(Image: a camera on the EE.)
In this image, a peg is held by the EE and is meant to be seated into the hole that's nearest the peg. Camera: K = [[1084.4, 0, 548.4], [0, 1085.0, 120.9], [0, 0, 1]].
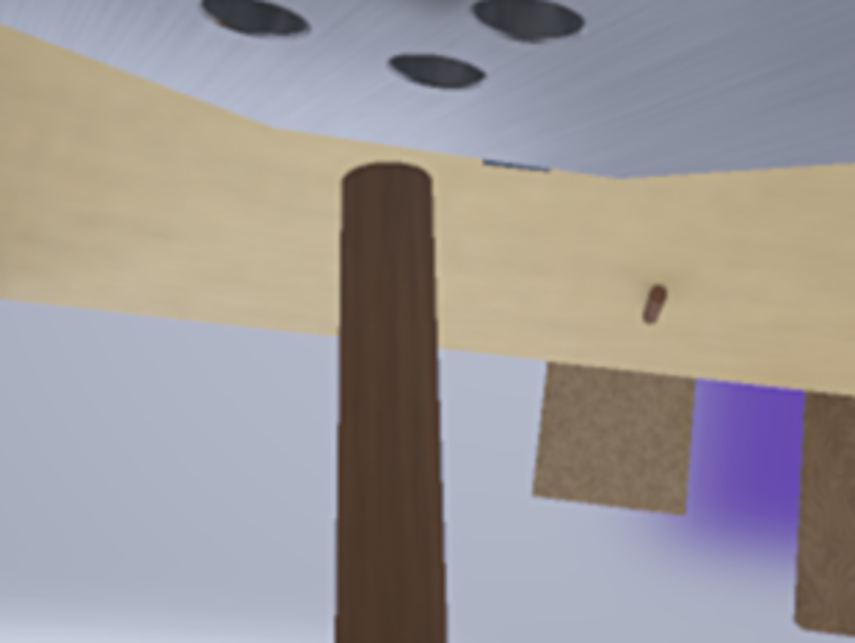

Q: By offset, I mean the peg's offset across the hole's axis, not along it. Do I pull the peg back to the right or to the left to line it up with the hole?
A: right
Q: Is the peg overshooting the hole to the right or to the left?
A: left
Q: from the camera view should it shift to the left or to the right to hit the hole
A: to the right
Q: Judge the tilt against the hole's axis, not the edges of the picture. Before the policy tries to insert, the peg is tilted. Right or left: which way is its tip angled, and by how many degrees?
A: Left, 9 degrees
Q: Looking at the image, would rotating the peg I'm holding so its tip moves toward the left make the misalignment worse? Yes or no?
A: Yes
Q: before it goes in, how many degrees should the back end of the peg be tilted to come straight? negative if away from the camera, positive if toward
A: -15°
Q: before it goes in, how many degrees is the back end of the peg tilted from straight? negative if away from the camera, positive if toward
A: +15°
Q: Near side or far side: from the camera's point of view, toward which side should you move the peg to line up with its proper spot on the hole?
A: Near side
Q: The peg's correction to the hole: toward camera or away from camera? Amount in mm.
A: Toward camera, 4 mm.
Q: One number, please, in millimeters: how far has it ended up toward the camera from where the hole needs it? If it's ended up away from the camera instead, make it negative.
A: -4 mm
